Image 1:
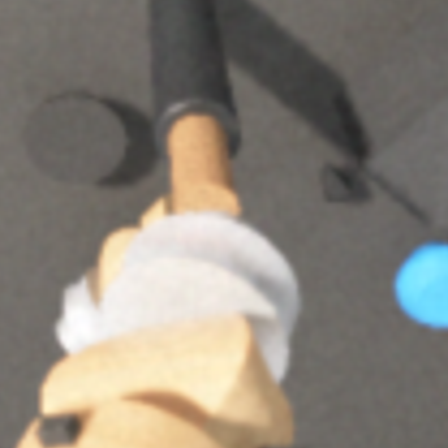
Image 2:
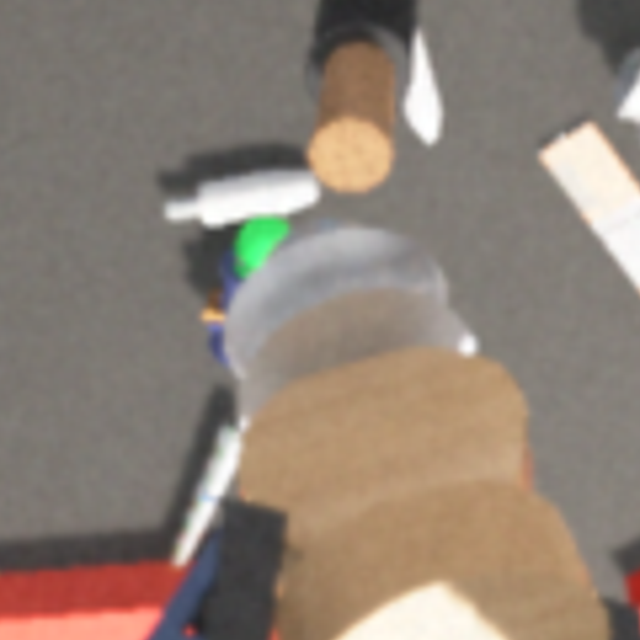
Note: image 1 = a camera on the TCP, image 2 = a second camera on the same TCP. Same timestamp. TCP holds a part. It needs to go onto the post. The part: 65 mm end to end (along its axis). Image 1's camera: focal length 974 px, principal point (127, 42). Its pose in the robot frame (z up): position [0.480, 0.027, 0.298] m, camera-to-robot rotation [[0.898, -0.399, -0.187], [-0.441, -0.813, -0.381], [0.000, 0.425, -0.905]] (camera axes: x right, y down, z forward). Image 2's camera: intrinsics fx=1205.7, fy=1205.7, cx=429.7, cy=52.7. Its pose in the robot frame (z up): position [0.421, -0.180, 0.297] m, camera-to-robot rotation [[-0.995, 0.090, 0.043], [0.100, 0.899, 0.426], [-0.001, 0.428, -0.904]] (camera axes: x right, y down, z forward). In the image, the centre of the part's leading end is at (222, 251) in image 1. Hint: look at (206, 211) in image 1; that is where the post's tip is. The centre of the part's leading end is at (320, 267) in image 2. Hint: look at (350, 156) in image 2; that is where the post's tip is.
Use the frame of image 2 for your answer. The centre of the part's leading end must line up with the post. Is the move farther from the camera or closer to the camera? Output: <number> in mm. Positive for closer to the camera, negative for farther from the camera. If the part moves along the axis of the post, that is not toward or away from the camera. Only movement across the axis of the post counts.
6.2

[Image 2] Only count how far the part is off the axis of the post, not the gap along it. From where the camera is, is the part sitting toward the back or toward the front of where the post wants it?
back

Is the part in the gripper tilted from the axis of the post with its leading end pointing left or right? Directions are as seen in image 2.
Left

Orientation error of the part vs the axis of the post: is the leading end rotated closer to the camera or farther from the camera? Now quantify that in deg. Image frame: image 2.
3.1° closer

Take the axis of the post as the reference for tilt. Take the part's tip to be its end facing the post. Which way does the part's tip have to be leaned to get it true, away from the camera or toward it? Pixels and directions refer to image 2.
Away

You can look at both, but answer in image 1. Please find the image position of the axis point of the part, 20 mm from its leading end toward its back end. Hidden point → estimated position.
(196, 324)

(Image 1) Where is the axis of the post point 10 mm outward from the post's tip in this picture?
(210, 240)

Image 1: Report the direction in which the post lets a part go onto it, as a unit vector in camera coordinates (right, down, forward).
[0.00, -0.42, 0.91]

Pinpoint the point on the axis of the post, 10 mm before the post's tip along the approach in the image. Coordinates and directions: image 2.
(346, 189)

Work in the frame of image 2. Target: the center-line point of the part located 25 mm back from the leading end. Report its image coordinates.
(361, 393)

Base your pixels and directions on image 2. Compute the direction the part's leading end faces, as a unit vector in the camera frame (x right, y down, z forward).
[-0.28, -0.49, 0.82]

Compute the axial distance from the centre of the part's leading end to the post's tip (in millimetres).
21.9

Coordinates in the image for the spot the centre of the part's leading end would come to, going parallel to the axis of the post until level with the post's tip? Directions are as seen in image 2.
(331, 187)

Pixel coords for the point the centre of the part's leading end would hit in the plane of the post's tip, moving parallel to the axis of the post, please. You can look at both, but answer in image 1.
(212, 184)
